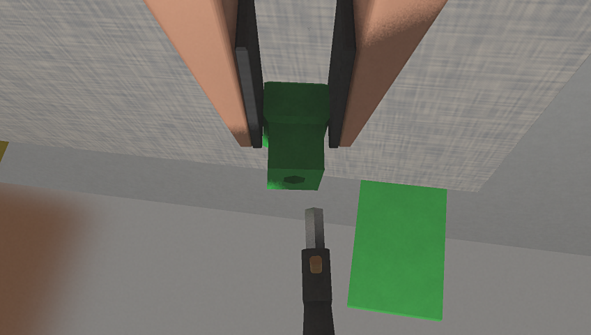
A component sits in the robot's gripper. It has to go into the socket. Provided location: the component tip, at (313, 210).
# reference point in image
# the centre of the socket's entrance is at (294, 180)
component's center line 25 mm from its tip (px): (318, 316)
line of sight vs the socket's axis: 69°
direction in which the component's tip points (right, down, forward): [-0.02, -0.90, 0.43]
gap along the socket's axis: 0.77 cm
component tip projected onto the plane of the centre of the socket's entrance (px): (313, 181)

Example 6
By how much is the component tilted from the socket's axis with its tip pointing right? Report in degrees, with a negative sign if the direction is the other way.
-1

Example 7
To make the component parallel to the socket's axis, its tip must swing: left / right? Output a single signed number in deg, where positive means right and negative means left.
1

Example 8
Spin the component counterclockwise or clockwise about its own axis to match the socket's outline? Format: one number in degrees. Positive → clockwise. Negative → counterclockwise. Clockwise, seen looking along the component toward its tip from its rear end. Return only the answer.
7

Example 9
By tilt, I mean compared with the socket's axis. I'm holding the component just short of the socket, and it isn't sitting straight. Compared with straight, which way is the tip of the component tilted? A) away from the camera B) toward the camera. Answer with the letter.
A

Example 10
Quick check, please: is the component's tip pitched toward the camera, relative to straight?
No

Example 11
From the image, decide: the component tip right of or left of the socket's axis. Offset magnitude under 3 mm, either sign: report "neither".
right

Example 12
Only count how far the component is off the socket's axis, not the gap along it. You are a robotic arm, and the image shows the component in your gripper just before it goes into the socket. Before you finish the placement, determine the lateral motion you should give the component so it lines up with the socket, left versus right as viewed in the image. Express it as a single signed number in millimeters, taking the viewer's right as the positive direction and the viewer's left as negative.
-4.9 mm

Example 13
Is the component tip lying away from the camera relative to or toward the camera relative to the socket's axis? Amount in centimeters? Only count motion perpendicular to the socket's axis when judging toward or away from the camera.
away, 0.10 cm
